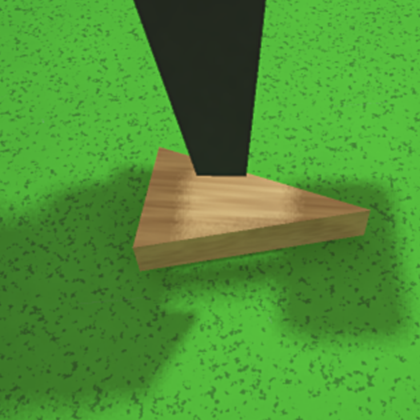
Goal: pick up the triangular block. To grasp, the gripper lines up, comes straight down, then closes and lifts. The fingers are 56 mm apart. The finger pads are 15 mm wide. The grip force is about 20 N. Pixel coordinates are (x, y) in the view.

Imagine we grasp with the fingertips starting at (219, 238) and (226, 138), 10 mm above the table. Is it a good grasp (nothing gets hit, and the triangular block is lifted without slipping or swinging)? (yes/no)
no
